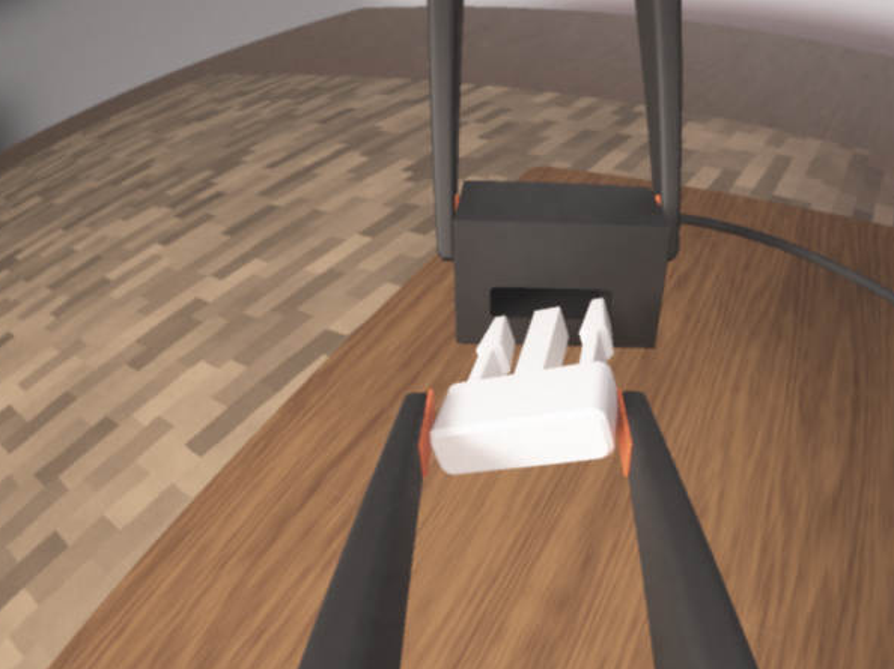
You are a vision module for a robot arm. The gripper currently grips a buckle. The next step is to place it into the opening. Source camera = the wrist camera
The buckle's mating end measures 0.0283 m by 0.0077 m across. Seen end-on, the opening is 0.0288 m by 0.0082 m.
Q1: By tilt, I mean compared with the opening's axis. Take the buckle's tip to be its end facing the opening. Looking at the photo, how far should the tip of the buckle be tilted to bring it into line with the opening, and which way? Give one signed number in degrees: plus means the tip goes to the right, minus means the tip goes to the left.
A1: -10°

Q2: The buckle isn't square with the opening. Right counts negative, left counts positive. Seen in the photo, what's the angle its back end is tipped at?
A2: 10°

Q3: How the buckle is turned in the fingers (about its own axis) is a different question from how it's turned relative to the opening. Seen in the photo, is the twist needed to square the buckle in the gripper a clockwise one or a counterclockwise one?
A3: It's a clockwise twist.

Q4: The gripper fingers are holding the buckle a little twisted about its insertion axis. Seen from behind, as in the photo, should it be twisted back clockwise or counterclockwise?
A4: Clockwise

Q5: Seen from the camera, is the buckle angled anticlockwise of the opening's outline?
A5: Yes

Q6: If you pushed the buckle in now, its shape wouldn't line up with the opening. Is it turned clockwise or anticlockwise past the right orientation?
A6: It's turned anticlockwise past it.

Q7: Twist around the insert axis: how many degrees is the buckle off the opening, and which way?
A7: 18°, counterclockwise
